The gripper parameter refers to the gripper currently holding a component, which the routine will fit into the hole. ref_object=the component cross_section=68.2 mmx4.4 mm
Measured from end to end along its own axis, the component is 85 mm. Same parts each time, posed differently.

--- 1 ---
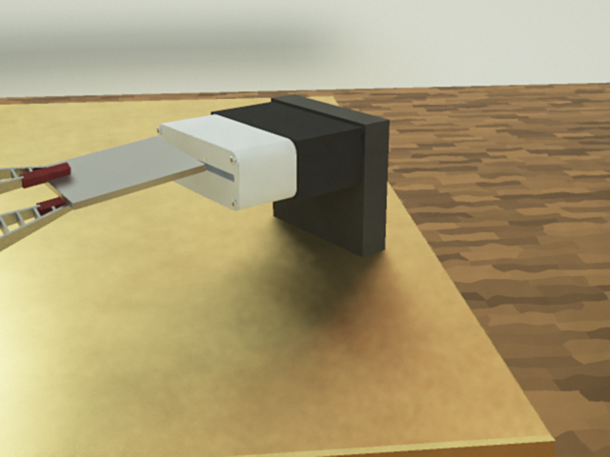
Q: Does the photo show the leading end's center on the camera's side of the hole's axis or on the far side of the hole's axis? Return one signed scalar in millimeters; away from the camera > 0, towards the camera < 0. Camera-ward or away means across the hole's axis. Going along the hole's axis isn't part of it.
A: -5
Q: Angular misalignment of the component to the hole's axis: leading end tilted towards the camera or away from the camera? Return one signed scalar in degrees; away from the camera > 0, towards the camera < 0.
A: -5
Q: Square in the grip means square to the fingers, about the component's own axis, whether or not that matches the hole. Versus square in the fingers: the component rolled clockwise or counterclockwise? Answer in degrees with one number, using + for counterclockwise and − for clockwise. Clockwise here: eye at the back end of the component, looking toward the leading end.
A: 24
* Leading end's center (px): x=180, y=152
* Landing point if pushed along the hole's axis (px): x=205, y=147

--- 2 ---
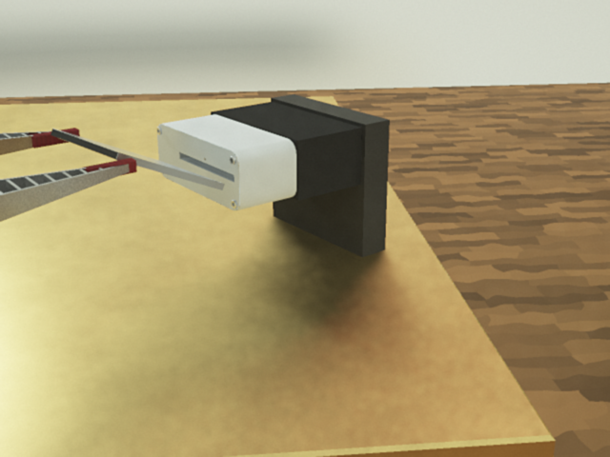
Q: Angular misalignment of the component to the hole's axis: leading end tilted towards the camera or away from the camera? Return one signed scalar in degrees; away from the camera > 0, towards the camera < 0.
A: 17
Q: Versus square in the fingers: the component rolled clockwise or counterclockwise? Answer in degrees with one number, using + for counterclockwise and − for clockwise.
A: 4
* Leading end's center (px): x=189, y=174
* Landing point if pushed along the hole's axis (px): x=206, y=171

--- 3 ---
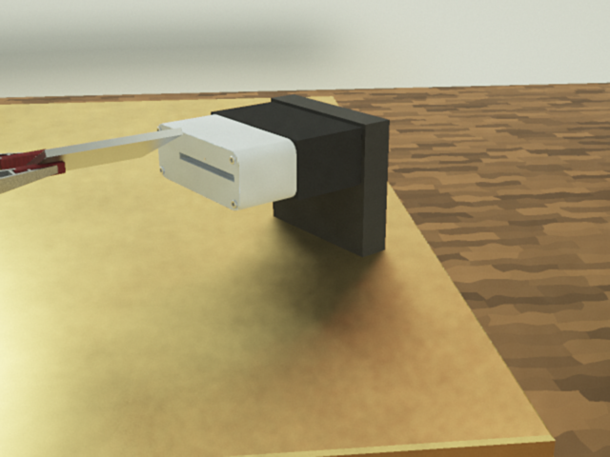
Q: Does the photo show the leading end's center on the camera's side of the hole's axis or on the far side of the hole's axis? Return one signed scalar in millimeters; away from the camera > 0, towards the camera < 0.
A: 3
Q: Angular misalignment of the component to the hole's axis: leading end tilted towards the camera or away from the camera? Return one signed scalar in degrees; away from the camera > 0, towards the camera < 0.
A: -2
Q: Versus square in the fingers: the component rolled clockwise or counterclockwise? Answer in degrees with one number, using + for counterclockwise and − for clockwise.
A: 29
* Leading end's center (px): x=160, y=143
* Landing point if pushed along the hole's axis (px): x=197, y=136

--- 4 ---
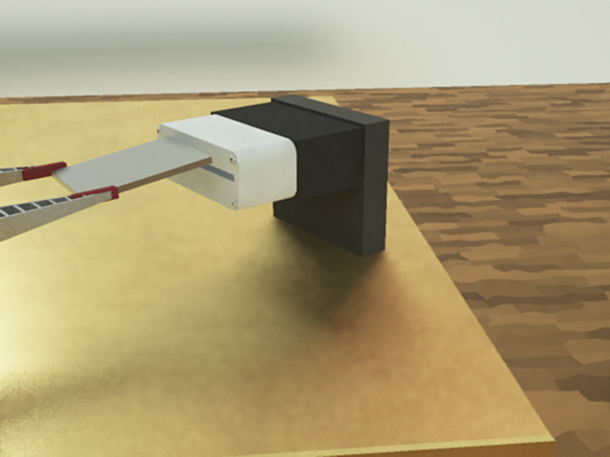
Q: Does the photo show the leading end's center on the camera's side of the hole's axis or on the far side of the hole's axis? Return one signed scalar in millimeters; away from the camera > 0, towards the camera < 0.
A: 8
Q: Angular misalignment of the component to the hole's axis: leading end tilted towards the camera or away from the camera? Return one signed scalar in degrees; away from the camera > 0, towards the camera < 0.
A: -8
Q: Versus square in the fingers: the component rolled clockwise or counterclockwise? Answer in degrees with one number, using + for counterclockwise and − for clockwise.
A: 0
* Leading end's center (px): x=189, y=148
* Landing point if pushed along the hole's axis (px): x=195, y=147

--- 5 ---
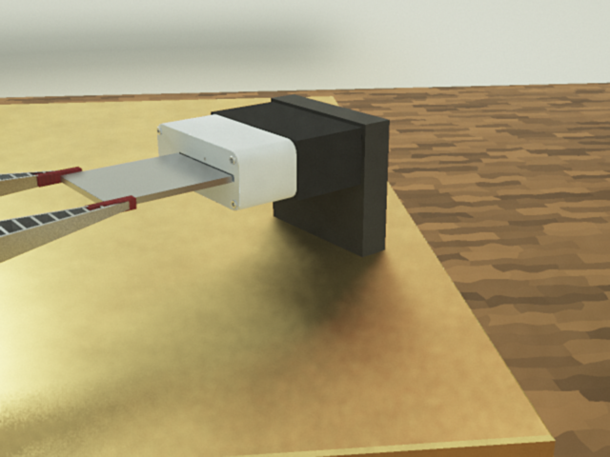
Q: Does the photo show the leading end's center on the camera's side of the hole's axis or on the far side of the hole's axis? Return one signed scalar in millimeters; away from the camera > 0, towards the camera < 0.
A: 0
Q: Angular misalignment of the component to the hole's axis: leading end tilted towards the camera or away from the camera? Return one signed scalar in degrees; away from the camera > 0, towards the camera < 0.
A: 0
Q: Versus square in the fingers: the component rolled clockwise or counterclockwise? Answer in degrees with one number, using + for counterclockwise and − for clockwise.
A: 0
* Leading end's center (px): x=203, y=166
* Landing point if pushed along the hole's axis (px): x=205, y=166

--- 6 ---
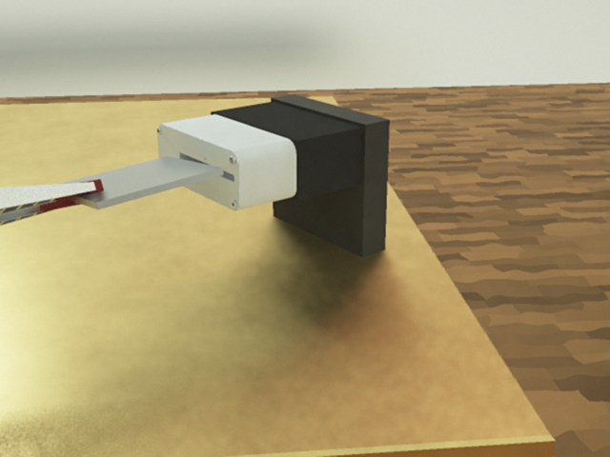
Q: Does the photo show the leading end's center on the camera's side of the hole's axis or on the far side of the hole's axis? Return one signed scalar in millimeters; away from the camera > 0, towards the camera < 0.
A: -8
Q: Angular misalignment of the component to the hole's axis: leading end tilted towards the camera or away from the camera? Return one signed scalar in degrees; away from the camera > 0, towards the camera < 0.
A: 1
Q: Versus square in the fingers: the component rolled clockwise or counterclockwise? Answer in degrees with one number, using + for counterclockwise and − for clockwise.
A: -23
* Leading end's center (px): x=194, y=164
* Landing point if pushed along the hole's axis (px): x=210, y=161

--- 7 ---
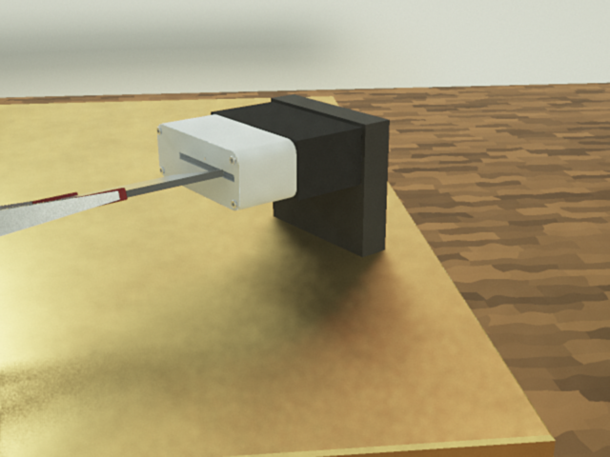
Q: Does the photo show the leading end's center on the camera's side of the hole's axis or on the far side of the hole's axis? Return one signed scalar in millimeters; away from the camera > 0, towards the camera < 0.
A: 2
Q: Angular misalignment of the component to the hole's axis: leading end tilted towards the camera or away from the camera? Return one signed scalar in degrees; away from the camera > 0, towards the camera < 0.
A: 0
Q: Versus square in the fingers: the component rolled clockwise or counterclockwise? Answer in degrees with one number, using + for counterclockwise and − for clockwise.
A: 0
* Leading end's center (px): x=197, y=175
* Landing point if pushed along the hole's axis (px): x=205, y=173
